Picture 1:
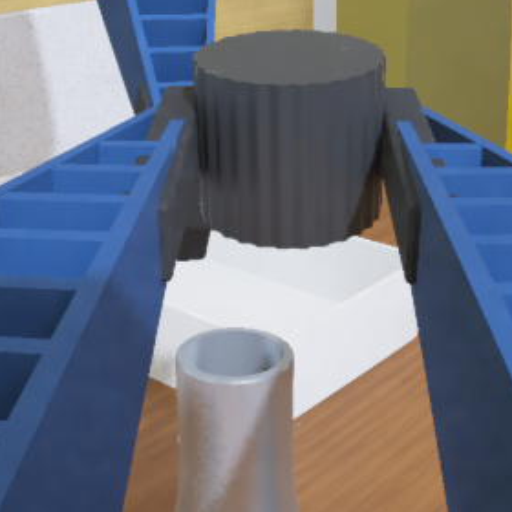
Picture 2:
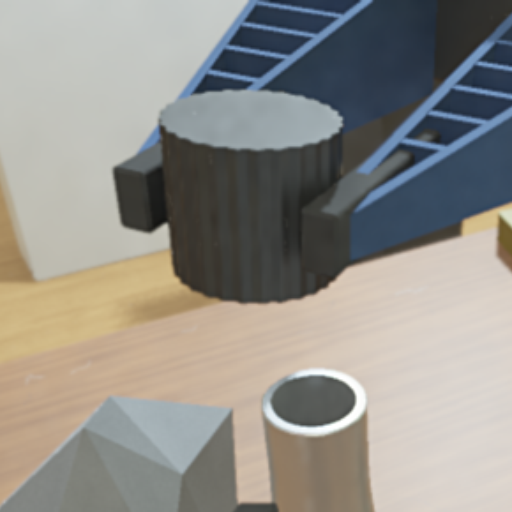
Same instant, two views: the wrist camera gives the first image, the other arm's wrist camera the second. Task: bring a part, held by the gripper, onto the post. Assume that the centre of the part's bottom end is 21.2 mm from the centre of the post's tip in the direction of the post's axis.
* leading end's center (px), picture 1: (290,206)
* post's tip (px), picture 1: (234,352)
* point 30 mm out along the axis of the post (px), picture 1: (232,140)
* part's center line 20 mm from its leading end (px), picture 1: (289,56)
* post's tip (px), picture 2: (314,400)
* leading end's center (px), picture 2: (257,266)
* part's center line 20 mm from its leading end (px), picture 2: (251,119)
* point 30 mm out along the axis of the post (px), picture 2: (299,218)
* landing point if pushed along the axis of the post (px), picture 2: (271,388)
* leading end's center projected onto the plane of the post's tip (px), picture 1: (289,353)
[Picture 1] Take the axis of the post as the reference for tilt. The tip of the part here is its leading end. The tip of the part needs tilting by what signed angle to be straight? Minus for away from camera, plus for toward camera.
+6°
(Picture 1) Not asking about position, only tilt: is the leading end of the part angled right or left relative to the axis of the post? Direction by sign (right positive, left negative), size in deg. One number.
+1
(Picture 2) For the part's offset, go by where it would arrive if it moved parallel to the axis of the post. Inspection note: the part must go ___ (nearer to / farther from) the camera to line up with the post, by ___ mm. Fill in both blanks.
Nearer to, 4 mm
